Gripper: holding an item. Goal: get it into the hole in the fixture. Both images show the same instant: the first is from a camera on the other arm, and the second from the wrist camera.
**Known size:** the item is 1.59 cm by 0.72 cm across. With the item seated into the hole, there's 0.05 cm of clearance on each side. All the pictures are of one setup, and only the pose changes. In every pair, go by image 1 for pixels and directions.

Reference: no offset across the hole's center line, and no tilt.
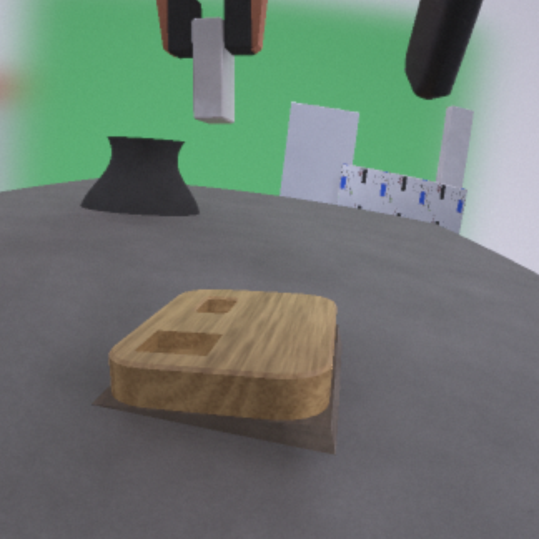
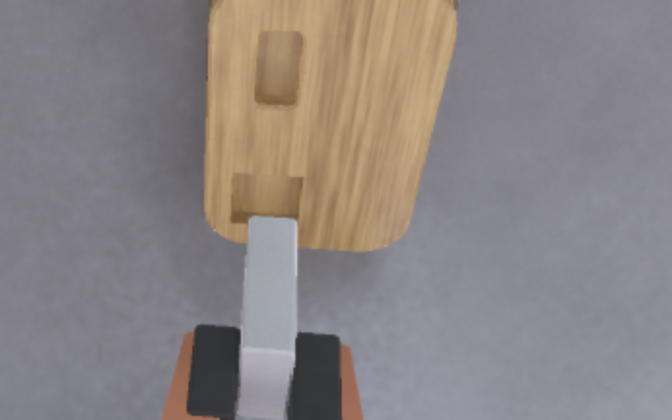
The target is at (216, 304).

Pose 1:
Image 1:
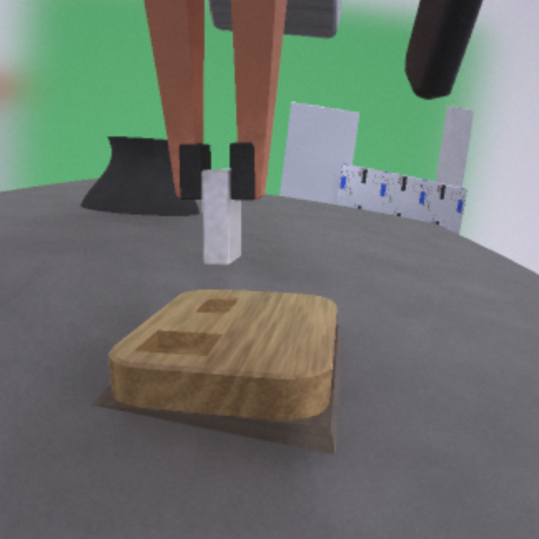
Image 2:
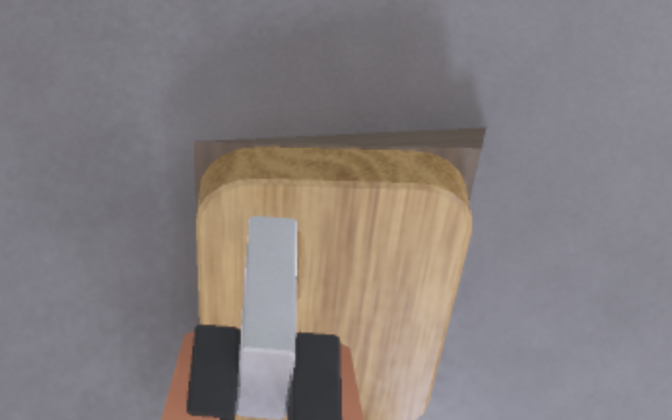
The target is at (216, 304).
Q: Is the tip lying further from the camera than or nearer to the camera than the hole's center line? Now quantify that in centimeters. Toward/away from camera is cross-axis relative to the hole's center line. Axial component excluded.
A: 1.31 cm further
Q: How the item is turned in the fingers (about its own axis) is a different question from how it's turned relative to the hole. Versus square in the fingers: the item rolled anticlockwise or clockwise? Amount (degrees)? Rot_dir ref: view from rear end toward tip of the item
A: 0°
